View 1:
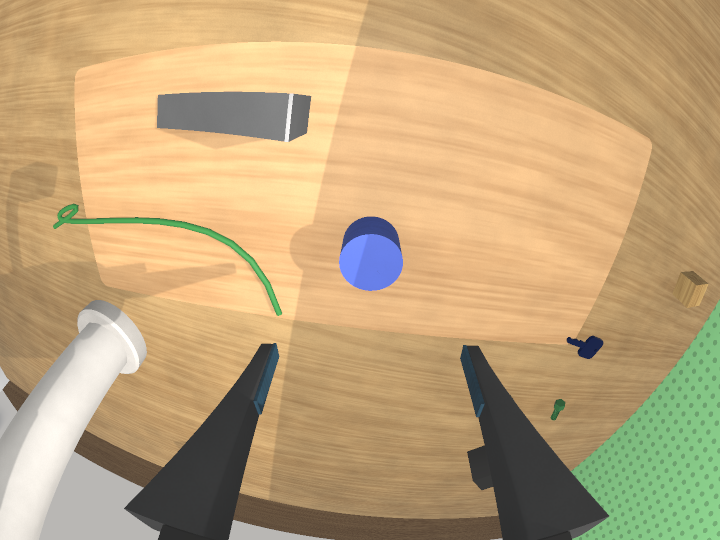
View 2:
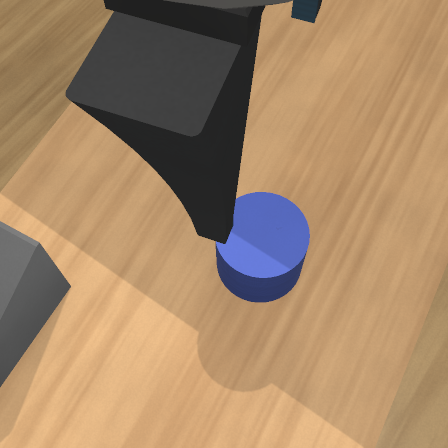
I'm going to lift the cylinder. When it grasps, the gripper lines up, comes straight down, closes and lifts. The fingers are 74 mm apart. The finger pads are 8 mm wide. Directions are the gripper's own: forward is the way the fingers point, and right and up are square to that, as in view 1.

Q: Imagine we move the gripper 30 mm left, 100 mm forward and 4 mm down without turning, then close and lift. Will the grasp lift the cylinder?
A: No.

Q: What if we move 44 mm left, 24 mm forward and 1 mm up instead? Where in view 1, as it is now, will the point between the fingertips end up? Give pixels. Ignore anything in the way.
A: (275, 312)

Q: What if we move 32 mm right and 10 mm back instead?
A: (452, 369)

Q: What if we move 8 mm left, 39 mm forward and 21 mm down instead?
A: (355, 331)

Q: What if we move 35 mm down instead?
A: (369, 405)
